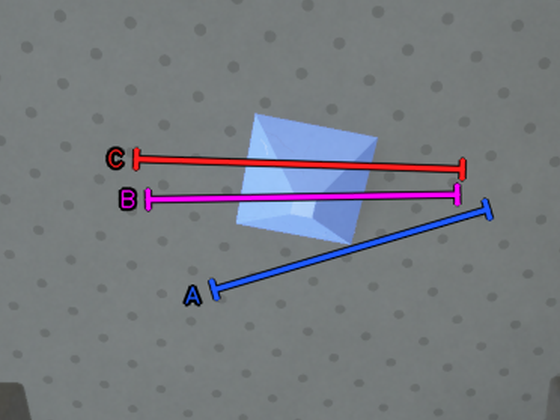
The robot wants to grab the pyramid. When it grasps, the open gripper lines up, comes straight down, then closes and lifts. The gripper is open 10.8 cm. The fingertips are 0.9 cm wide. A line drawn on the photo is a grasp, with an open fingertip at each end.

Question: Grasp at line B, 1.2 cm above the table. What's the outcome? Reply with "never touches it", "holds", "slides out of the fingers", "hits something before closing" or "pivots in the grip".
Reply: slides out of the fingers
